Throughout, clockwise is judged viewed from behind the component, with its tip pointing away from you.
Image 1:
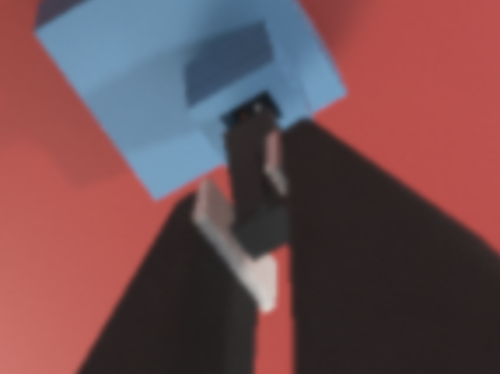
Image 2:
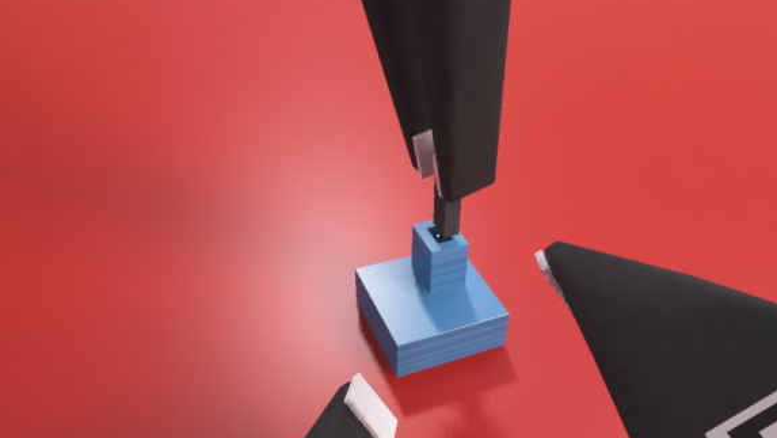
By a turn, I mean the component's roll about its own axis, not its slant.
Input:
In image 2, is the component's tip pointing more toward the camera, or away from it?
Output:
Away
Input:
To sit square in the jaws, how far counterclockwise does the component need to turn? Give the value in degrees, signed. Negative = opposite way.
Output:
+6
